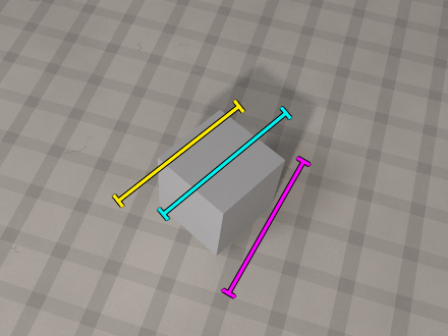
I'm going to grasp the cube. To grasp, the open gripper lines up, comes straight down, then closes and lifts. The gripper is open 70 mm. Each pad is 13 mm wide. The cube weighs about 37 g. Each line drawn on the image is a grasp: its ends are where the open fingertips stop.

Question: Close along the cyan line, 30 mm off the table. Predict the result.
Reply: It's held firmly, and lifts cleanly.
